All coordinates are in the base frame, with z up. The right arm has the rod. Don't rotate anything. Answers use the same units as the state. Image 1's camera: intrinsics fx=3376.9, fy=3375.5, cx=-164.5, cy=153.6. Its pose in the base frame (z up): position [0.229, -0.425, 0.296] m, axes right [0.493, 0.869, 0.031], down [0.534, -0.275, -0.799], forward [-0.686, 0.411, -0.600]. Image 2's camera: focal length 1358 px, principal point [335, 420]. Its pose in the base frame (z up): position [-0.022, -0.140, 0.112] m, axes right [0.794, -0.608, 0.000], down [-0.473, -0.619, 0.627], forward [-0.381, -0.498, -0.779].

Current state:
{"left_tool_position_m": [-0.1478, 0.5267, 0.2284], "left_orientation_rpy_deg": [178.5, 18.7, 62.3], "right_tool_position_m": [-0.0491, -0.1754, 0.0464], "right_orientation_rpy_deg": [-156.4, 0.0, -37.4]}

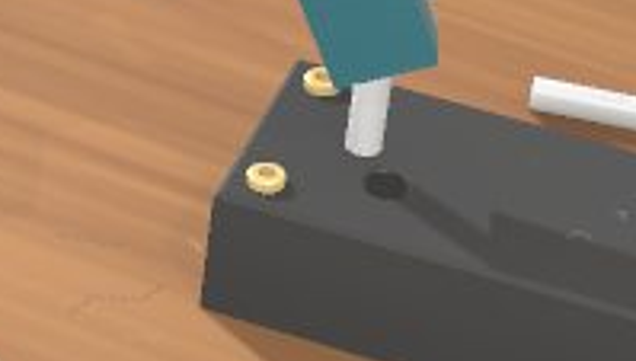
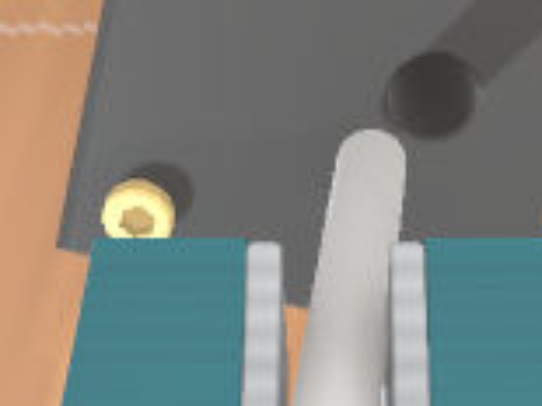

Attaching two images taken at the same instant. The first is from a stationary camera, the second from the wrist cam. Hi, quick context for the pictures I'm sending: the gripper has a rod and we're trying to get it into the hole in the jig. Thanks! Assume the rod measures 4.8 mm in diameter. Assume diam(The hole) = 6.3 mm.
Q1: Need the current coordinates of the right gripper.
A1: [-0.0491, -0.1754, 0.0464]
